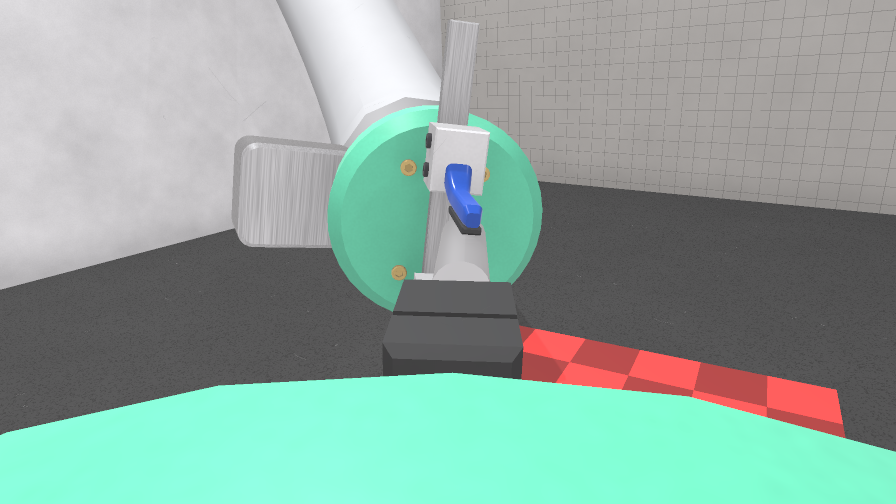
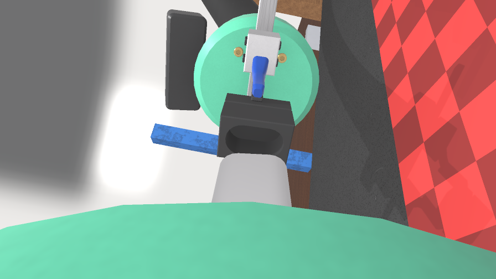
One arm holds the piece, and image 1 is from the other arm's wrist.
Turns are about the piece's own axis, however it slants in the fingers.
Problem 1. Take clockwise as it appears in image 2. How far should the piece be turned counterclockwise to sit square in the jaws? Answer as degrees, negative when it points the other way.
0.0
